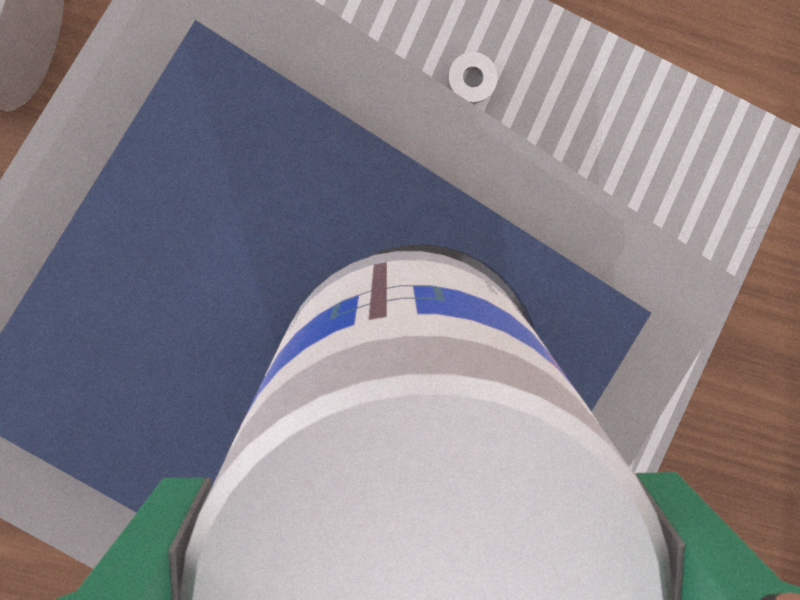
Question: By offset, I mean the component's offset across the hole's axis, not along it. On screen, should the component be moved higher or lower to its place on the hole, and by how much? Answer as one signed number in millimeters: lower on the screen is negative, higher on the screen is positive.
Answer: +1 mm
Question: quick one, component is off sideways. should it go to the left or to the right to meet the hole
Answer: to the right
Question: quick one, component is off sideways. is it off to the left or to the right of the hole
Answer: to the left
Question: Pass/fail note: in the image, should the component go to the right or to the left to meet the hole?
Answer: To the right
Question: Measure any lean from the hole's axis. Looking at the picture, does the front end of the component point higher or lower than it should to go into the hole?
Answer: higher
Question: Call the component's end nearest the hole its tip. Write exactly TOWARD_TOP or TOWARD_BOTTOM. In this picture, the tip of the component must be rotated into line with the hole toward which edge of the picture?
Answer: TOWARD_BOTTOM
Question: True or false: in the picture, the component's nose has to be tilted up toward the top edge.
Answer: False
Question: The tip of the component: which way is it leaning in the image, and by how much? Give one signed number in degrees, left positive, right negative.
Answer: -5°
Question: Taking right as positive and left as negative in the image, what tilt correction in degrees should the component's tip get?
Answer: -5°
